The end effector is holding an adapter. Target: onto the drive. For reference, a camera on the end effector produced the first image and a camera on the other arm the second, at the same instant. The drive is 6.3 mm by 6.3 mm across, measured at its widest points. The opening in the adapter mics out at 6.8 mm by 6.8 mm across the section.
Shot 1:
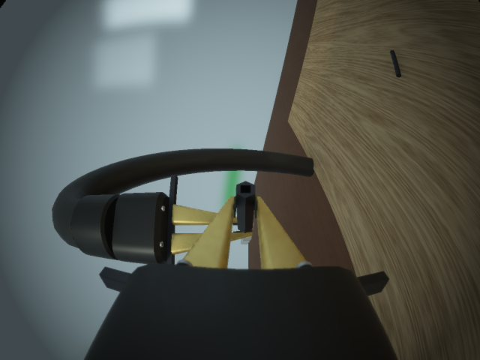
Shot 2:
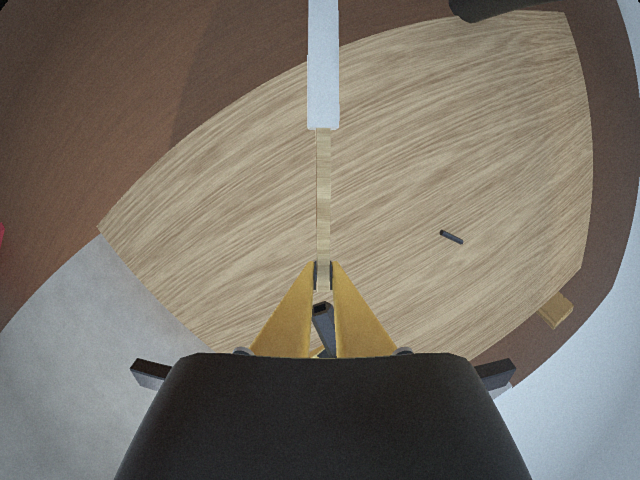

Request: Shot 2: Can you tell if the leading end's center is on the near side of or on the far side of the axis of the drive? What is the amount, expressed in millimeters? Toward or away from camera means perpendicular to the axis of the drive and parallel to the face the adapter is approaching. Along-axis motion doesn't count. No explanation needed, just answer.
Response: near side, 5.0 mm
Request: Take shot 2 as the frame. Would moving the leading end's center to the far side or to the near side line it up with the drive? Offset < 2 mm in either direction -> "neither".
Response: far side
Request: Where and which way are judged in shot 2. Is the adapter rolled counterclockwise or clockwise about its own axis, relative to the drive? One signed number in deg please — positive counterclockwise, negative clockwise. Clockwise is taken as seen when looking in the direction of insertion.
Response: 1
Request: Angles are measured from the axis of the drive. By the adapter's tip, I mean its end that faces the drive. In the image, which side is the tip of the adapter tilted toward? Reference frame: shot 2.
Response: Left
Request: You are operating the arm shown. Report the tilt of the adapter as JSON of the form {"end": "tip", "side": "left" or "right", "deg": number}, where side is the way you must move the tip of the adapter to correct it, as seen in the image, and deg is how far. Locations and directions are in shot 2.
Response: {"end": "tip", "side": "right", "deg": 19}
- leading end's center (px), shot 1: (245, 226)
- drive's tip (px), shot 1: (250, 225)
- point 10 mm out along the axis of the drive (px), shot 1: (250, 223)
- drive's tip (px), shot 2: (323, 289)
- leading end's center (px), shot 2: (319, 308)
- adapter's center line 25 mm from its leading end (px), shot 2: (333, 340)
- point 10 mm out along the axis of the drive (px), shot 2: (323, 304)
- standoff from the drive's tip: 9.3 mm
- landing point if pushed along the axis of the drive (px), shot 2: (319, 293)
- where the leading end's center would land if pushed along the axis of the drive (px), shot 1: (244, 227)
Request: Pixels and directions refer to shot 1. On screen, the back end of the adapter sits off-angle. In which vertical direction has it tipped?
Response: Up
